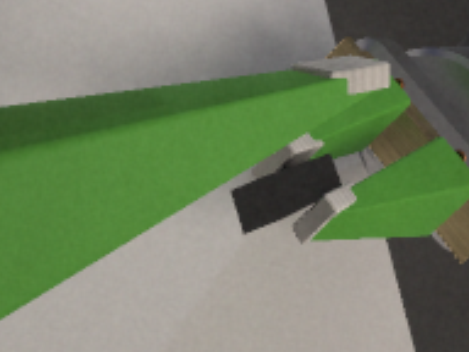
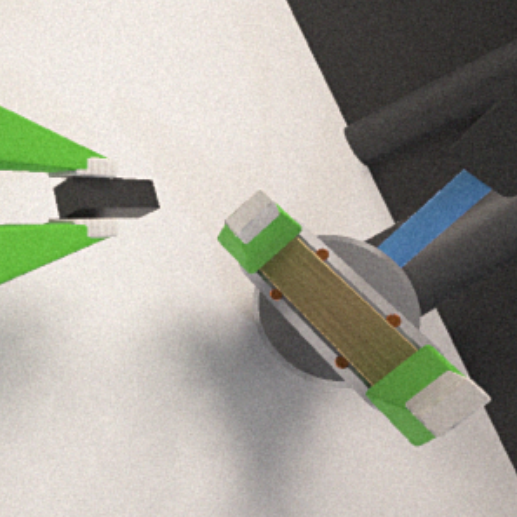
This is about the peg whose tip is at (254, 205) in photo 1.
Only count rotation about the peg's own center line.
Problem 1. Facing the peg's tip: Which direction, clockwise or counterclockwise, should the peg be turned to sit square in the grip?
counterclockwise

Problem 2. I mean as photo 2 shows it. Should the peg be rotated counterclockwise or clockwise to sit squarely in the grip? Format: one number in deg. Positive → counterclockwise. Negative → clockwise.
-20

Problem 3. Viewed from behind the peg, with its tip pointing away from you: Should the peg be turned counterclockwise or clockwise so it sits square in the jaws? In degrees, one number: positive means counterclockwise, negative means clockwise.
-20

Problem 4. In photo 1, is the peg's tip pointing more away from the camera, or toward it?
toward

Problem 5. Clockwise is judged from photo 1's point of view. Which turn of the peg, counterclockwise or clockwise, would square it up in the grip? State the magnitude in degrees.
counterclockwise, 20°
